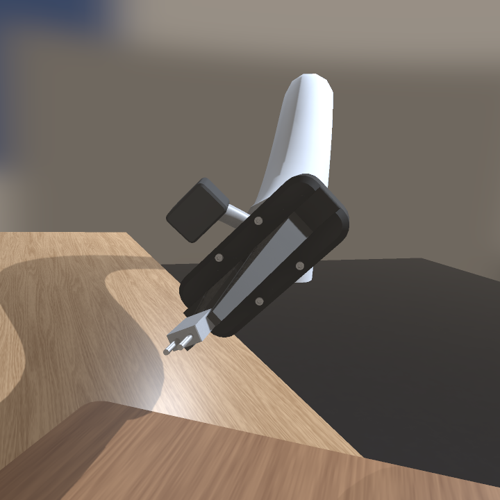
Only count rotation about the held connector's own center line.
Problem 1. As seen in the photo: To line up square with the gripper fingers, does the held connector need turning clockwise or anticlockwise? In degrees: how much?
20 degrees anticlockwise
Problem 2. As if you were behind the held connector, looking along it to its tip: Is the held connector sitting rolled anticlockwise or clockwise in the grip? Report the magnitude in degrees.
20 degrees anticlockwise
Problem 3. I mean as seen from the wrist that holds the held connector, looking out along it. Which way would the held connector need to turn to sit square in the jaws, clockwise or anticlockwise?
Clockwise
